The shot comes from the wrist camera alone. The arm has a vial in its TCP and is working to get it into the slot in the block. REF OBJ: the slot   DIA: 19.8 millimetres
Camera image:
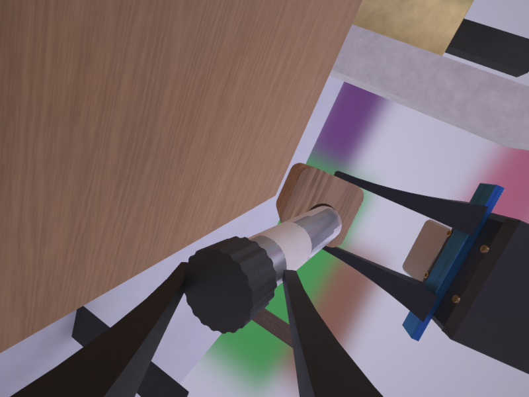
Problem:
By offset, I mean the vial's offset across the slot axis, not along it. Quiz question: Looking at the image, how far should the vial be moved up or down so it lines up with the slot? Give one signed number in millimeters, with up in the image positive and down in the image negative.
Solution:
-2.3 mm
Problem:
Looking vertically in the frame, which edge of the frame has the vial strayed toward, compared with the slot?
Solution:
The top edge
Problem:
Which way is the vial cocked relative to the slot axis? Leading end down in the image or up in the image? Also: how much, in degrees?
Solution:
down, 2°
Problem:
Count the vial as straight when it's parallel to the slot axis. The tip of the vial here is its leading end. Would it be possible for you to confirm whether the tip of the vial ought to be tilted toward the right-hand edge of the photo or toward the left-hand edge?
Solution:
It ought to be tilted toward the left-hand edge.
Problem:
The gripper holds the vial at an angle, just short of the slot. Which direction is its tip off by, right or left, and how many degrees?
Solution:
Right, 30 degrees
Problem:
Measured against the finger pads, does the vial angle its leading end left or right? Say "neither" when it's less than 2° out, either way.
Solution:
right
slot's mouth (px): (322,218)
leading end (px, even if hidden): (325,222)
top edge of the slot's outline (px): (322,203)
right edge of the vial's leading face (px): (340,224)
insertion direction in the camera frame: [-0.02, -0.16, 0.99]
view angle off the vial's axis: 21°
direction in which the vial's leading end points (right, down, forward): [0.48, -0.12, 0.87]
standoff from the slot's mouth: 18.7 mm
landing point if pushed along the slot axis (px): (318,215)
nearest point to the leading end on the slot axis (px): (329,226)
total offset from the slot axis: 3.2 mm
